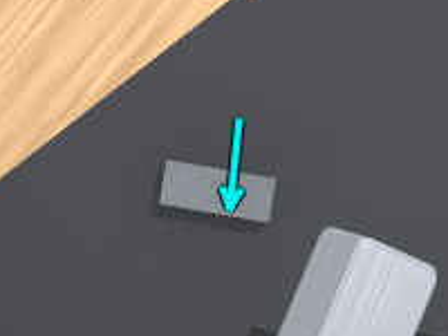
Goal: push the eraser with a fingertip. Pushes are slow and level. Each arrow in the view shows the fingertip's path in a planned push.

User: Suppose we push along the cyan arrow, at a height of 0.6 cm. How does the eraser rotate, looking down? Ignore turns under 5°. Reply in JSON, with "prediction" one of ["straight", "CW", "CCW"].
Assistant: {"prediction": "CW"}

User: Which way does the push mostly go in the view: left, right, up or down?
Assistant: down

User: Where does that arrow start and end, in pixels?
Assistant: From [239, 121] to [229, 207]
